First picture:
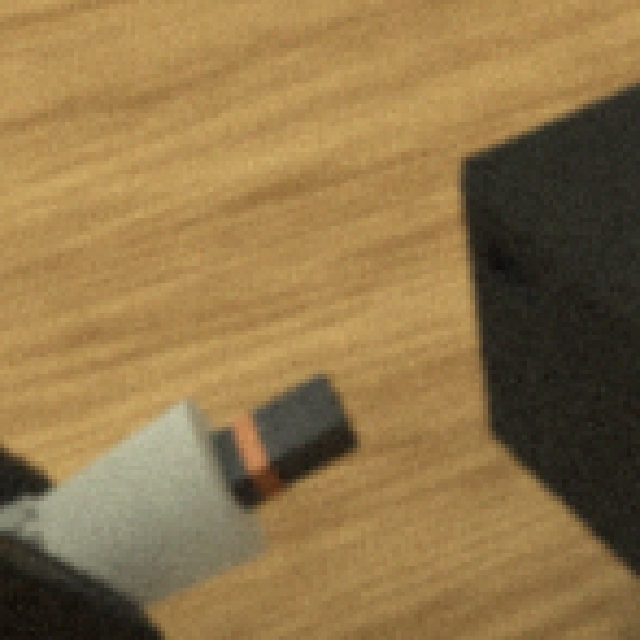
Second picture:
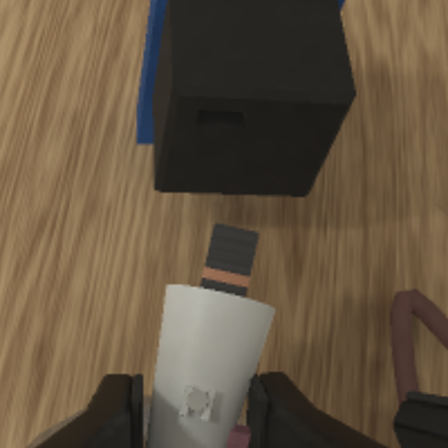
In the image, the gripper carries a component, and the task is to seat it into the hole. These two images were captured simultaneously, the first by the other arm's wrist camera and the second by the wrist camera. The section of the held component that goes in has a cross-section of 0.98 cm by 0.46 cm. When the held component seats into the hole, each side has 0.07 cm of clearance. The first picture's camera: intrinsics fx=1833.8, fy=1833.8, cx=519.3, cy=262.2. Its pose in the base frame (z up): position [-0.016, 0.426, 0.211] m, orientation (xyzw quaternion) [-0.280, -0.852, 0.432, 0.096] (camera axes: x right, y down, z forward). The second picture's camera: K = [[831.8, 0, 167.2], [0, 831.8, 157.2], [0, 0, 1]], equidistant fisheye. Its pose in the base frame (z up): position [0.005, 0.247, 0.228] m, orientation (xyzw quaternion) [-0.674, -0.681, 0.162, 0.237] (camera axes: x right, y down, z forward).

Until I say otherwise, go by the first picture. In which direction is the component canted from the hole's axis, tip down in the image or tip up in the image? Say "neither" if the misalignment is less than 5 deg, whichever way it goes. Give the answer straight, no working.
neither
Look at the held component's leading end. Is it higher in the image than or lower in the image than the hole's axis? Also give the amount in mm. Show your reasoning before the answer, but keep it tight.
Tip at (342, 408), hole at (512, 275)
Gap along the axis ≈ 25.6 mm
Pushed straight in, it lands at (528, 316)
Its miss has a component of 43.8 px down in the image
Scale that way ≈ 8.39 px/mm
Offset = 43.8 / 8.39 = 5.2 mm
=> 5.2 mm lower
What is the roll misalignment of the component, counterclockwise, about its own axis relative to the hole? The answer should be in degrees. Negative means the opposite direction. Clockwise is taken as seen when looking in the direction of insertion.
6
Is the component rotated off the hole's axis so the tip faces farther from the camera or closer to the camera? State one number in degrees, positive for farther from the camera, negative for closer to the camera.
-21
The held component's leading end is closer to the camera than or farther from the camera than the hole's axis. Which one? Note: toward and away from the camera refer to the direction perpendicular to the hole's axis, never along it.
Farther
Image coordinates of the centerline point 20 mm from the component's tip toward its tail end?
(188, 495)
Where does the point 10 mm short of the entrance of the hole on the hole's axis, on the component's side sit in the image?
(442, 309)
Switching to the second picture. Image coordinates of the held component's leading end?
(236, 229)
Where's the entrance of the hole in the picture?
(221, 118)
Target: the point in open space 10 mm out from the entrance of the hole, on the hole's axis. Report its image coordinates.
(224, 156)
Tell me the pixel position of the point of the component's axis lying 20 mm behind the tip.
(216, 320)
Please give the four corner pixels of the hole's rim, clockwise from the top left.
(198, 109), (248, 112), (243, 127), (195, 125)
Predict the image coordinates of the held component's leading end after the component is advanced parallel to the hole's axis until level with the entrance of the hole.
(229, 131)
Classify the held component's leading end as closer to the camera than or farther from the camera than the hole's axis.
Farther
